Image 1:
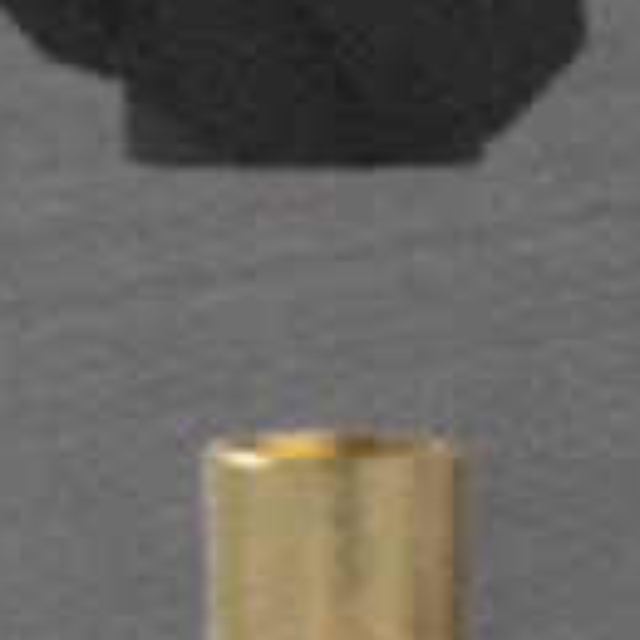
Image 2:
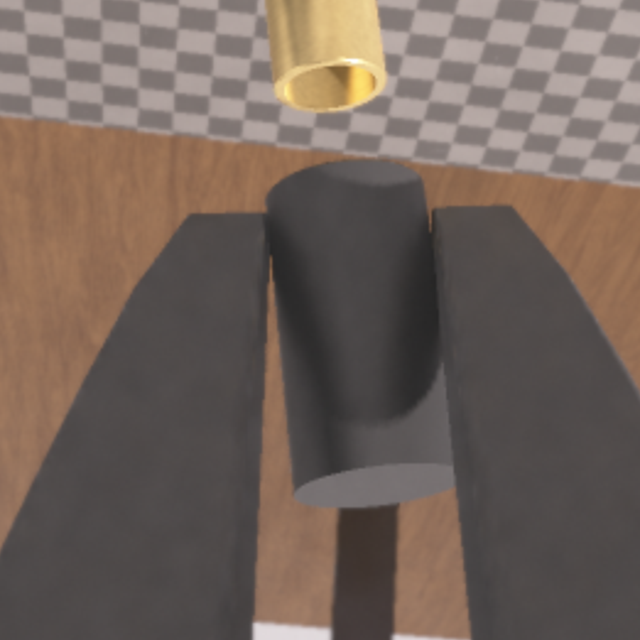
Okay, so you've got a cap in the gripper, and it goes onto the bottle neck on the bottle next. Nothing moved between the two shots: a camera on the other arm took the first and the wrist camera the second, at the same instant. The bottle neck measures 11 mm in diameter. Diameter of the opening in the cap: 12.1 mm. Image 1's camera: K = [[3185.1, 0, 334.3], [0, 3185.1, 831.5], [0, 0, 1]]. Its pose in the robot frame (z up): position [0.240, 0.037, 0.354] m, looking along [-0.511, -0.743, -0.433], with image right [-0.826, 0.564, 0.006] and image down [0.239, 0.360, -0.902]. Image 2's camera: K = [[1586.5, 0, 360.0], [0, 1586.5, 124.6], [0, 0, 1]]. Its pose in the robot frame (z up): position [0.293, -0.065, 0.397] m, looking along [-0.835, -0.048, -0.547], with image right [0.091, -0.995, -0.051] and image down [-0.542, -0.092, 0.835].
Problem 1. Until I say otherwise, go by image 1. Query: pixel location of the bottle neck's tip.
(334, 445)

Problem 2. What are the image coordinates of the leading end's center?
(304, 163)

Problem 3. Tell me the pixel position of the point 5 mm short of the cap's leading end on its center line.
(304, 38)

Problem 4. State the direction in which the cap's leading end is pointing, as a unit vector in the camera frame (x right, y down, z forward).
[0.00, 0.97, 0.24]

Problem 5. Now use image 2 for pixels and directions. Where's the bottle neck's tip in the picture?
(330, 87)

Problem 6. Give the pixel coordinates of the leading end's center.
(344, 191)

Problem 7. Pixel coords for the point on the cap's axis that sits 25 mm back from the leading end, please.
(376, 457)

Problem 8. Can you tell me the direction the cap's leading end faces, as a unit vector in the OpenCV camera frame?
[-0.11, -0.89, 0.43]

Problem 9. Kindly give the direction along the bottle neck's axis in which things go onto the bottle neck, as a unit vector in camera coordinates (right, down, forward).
[-0.11, -0.89, 0.43]

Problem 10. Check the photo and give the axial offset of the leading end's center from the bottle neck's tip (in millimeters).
11.7 mm

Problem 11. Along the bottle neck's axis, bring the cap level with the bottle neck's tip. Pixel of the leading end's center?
(330, 80)

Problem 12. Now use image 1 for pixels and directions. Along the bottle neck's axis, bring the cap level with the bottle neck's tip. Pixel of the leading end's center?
(305, 448)

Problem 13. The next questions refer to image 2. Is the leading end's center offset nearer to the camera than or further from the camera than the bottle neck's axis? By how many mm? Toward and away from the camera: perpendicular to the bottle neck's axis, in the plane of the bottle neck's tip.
Nearer, 1.6 mm

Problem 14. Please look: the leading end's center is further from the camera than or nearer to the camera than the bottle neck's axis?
Nearer

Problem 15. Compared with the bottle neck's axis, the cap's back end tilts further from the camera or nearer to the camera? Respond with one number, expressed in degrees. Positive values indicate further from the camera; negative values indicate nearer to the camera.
0

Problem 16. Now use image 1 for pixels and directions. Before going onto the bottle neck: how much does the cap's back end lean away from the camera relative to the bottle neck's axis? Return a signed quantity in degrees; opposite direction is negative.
0
